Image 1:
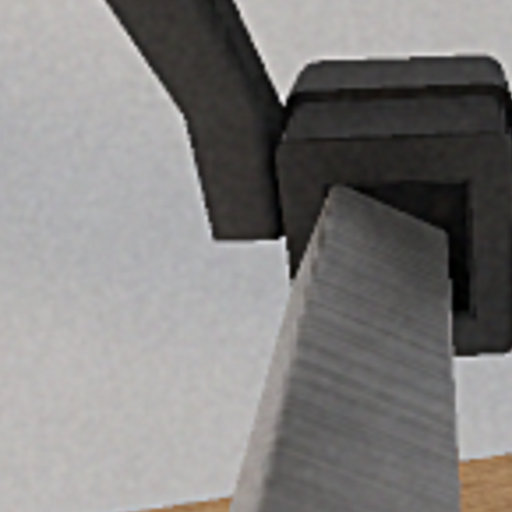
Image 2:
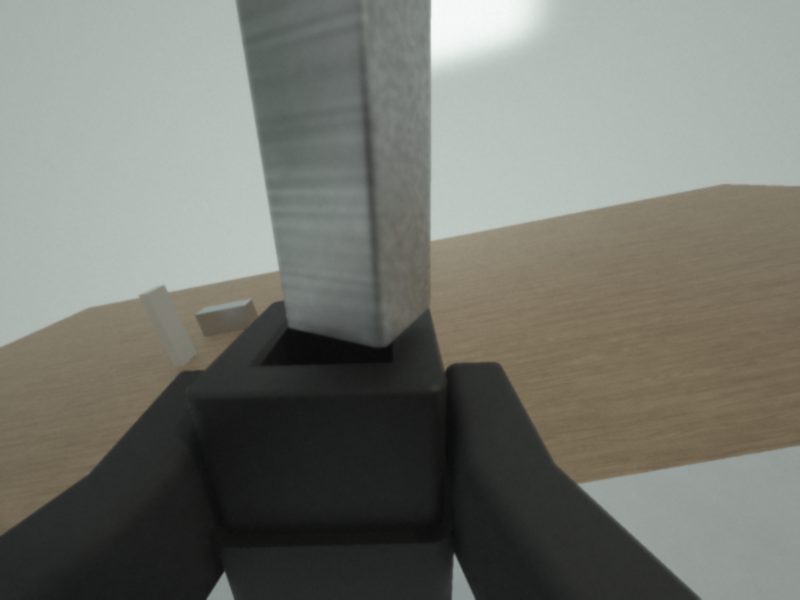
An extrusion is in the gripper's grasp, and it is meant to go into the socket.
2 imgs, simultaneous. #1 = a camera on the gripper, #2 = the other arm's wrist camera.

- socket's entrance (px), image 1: (402, 253)
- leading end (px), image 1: (368, 263)
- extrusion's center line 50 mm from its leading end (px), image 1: (345, 455)
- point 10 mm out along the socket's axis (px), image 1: (400, 281)
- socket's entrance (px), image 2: (336, 331)
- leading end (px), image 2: (363, 314)
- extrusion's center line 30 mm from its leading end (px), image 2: (344, 61)
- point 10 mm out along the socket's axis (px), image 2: (328, 263)
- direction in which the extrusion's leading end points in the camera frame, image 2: [0.03, 0.94, 0.35]
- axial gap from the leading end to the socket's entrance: 2.4 mm
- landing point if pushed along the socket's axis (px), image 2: (364, 330)
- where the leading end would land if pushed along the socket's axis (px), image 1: (369, 257)
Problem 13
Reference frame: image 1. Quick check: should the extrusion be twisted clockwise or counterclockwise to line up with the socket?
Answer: counterclockwise
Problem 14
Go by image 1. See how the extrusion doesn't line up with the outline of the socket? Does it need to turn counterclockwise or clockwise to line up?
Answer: counterclockwise
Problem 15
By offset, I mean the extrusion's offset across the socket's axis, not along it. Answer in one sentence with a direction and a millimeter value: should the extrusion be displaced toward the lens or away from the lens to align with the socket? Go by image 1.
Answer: It should be displaced 0.9 mm toward the lens.
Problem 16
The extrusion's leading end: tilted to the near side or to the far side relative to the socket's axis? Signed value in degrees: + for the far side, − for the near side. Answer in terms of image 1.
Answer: 0
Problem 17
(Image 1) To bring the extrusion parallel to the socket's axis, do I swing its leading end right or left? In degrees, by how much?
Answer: 0°
